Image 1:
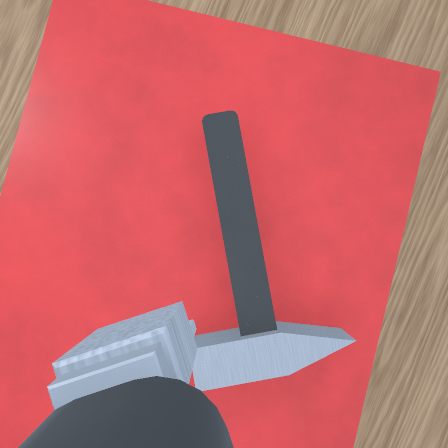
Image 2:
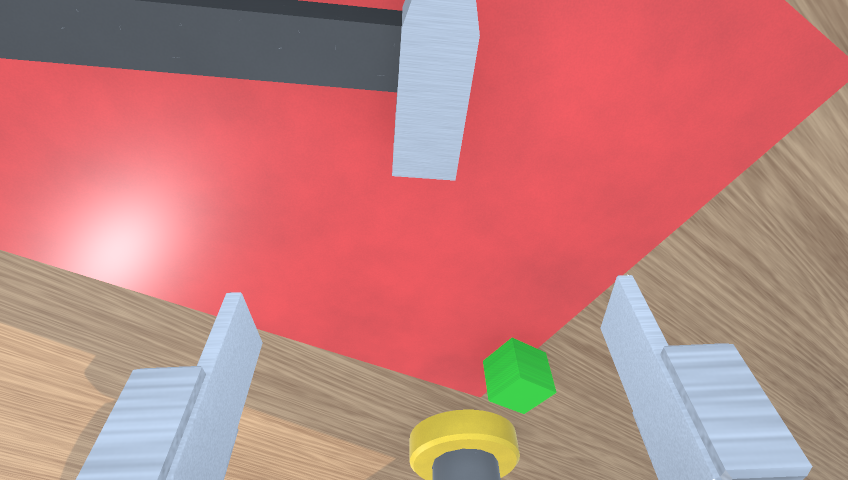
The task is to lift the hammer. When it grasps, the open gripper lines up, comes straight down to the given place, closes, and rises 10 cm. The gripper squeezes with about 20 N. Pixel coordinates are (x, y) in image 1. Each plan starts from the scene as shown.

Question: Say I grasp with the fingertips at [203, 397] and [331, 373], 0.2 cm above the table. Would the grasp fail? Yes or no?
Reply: Yes

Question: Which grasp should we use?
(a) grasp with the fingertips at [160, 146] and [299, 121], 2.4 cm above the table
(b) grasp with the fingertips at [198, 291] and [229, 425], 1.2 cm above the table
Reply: (b)

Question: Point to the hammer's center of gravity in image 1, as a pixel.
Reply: [254, 339]

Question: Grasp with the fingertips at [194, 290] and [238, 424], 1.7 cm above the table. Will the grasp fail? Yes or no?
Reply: No
